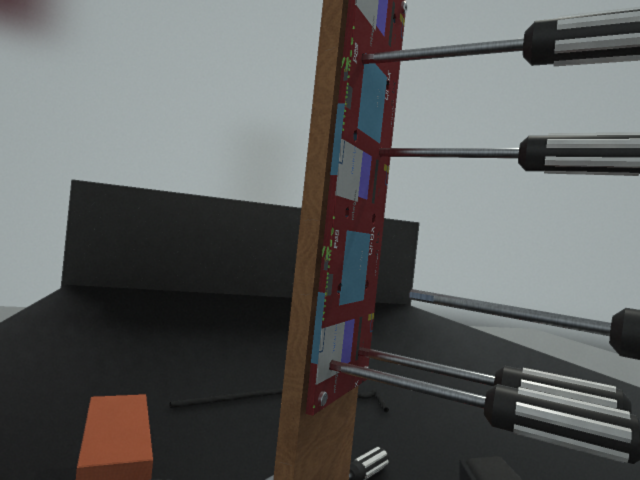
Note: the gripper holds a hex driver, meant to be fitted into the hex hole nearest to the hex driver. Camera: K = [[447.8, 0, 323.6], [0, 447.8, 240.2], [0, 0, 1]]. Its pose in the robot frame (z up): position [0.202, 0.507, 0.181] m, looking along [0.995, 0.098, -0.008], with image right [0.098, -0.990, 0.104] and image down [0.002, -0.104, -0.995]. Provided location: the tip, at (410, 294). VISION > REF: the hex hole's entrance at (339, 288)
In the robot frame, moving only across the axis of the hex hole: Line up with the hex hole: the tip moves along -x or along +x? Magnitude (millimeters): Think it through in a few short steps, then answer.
Move down in the image ≈ 2.2 mm, along [-0.11, 0.04, -0.99]
Move farther from the camera ≈ -1.1 mm, along [0.93, -0.36, -0.11]
x: 2.2 × -0.11 + -1.1 × 0.93 = -1.3 mm
=> -x, 1.3 mm

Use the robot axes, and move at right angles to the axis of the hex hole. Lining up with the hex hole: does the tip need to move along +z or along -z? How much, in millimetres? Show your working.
Move down in the image ≈ 2.2 mm, along [-0.11, 0.04, -0.99]
Move farther from the camera ≈ -1.1 mm, along [0.93, -0.36, -0.11]
z: 2.2 × -0.99 + -1.1 × -0.11 = -2.1 mm
=> -z, 2.1 mm

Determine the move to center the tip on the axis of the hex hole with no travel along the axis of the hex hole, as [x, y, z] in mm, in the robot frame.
[-1.3, 0.5, -2.1]

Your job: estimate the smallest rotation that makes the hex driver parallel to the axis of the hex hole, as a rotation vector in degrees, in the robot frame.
[0, 0, 9]

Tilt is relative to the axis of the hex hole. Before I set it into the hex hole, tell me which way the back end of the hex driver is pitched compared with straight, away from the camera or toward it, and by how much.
Toward the camera by 9°

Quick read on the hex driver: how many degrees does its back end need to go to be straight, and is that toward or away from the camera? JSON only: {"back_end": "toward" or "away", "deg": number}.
{"back_end": "away", "deg": 9}

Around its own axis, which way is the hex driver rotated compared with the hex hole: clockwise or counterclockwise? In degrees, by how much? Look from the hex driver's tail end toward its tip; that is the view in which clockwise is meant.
Unclear from this view: probably between 34° clockwise and 9° counterclockwise. A closer look or another angle would help.

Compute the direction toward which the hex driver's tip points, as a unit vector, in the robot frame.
[0.50, 0.86, 0.00]

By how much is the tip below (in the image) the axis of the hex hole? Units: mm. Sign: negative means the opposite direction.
-2.2

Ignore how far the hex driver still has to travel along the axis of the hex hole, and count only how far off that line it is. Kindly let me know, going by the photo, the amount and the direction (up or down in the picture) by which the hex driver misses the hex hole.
Up, 2.2 mm

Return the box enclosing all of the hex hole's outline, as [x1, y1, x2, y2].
[337, 283, 342, 294]

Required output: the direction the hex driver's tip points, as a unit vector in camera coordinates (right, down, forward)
[-0.80, -0.09, 0.59]

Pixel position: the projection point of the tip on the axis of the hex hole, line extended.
(409, 299)

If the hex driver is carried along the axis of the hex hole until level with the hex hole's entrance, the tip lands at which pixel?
(341, 283)

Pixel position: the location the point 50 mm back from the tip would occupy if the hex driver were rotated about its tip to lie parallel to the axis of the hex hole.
(556, 316)

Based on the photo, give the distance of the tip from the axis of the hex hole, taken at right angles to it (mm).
2.5 mm

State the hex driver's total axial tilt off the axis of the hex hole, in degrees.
9°
